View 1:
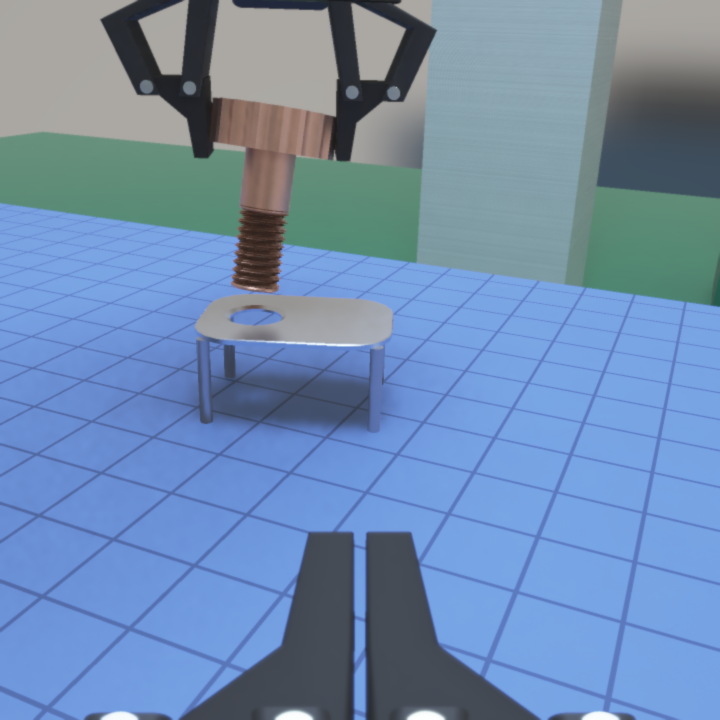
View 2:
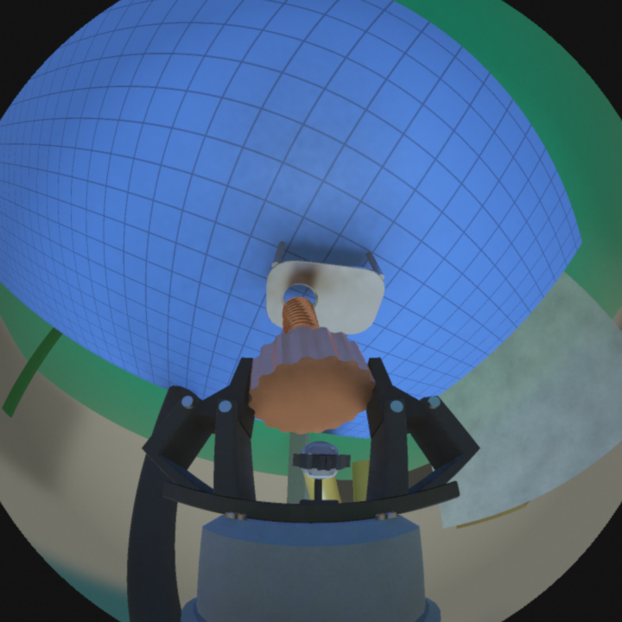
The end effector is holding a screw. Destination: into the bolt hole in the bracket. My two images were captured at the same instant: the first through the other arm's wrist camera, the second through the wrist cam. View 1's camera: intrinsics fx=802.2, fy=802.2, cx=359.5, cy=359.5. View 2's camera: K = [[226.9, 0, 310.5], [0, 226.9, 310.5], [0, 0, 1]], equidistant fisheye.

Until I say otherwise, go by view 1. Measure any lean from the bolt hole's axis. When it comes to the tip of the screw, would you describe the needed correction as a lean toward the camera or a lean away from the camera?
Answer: Away
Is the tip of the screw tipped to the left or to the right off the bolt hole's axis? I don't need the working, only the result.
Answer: Left
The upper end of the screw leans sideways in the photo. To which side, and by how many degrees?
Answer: Right, 8°
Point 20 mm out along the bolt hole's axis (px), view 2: [297, 319]
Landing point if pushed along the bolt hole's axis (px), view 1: [255, 314]
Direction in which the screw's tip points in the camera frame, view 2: [-0.13, -0.50, 0.86]
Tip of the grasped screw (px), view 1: [254, 287]
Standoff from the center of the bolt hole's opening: 11 mm
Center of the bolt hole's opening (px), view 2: [299, 299]
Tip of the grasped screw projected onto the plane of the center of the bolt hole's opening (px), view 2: [298, 299]
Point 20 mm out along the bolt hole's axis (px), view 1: [254, 266]
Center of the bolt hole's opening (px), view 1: [255, 314]
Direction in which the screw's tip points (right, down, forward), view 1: [-0.15, 0.96, 0.23]
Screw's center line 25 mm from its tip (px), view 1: [262, 225]
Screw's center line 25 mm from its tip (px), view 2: [301, 334]
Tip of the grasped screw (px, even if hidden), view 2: [298, 310]
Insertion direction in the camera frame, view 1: [-0.03, 0.92, 0.38]
